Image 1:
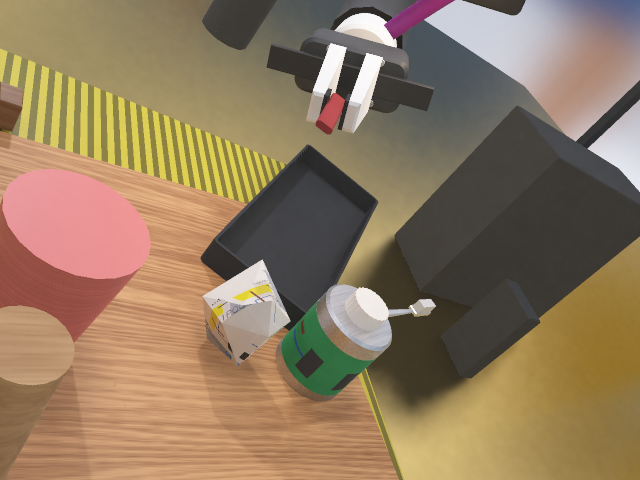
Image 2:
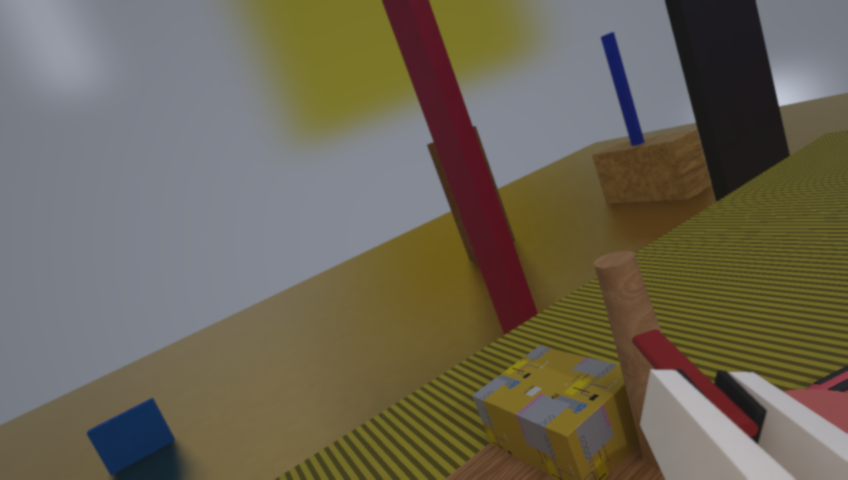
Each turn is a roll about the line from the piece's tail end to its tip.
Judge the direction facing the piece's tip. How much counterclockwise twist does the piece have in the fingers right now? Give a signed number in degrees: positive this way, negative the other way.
-22.5
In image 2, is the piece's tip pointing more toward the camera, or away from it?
away
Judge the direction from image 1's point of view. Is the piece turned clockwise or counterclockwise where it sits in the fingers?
clockwise
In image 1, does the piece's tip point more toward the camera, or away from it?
toward
